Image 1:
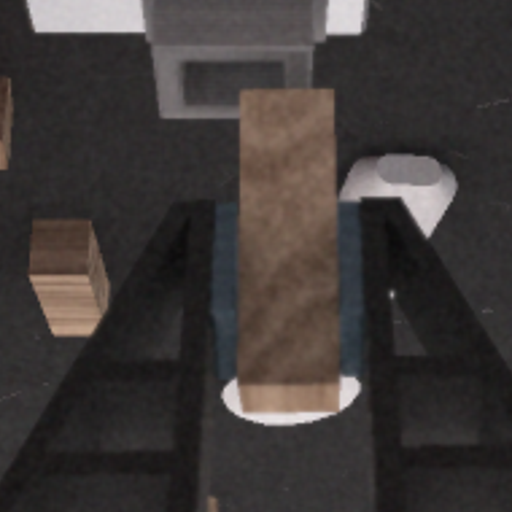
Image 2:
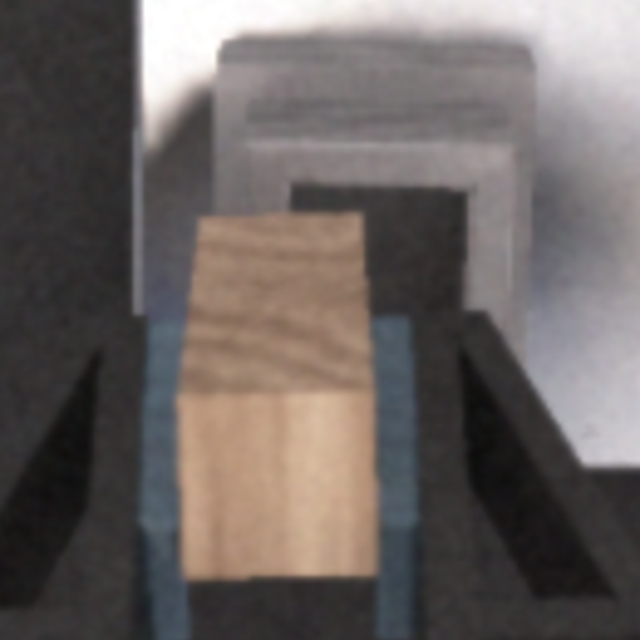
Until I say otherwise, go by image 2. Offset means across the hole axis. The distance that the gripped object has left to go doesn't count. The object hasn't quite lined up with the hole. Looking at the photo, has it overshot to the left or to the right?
It has overshot to the left.
